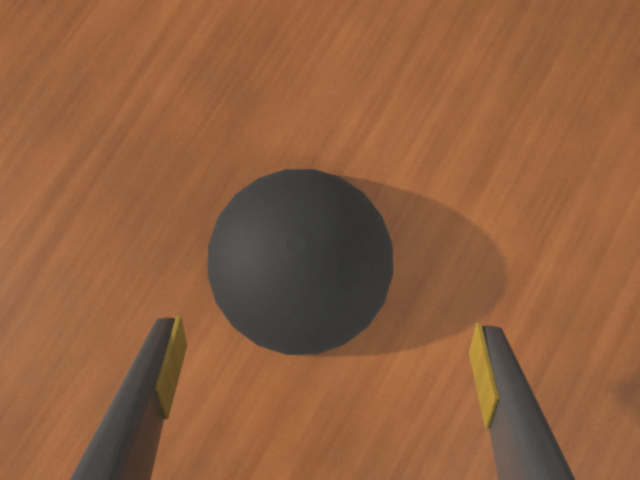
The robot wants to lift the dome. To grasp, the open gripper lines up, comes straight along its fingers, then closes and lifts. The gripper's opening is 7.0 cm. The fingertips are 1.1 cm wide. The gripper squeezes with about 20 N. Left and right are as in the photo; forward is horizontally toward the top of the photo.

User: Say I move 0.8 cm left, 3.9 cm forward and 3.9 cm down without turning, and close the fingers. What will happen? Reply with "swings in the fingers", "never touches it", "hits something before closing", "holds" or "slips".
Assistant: slips

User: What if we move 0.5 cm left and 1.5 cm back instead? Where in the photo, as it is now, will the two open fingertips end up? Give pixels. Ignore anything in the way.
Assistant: [161, 392] and [454, 400]

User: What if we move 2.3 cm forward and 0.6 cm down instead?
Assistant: [193, 241] and [462, 248]
